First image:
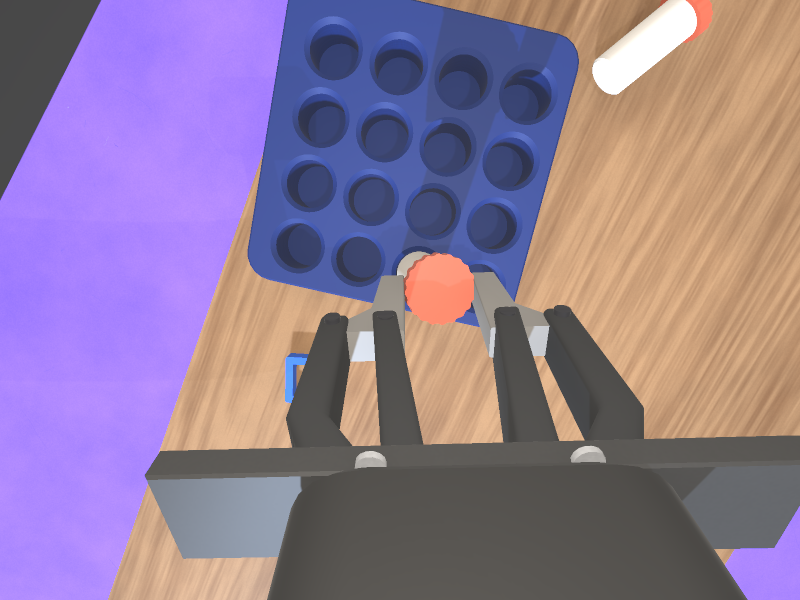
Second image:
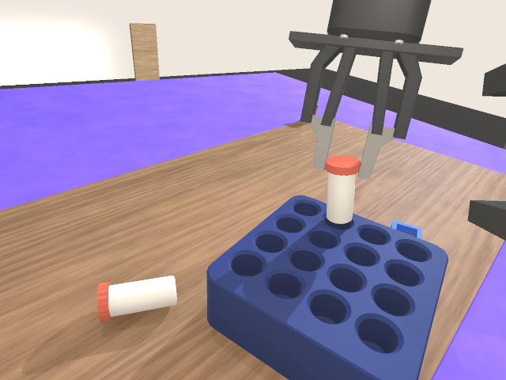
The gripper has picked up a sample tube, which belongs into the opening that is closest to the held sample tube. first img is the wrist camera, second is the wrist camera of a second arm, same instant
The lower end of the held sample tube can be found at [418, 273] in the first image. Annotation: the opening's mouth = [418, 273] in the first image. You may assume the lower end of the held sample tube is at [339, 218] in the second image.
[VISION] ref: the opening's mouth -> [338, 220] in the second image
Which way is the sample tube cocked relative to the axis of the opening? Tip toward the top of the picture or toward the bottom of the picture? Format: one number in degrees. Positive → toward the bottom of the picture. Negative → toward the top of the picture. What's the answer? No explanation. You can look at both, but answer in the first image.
-1

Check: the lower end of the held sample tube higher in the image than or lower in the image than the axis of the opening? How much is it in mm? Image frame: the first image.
Higher, 0.3 mm

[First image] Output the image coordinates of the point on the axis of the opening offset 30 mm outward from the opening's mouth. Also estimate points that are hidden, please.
[420, 281]

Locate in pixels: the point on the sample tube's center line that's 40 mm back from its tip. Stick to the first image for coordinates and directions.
[436, 286]

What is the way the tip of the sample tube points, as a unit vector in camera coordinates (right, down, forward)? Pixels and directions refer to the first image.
[-0.12, -0.18, 0.98]

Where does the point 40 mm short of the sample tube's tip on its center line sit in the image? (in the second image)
[342, 170]

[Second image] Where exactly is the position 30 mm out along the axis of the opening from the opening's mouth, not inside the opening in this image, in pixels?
[346, 186]

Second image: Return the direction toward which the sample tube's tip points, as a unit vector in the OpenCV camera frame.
[0.05, 0.90, 0.44]

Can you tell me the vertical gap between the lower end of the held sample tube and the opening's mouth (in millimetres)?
2.3 mm

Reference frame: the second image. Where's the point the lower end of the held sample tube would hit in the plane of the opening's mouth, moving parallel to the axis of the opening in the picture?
[338, 220]

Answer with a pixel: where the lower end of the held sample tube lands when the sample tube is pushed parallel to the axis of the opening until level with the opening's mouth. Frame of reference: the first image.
[418, 272]
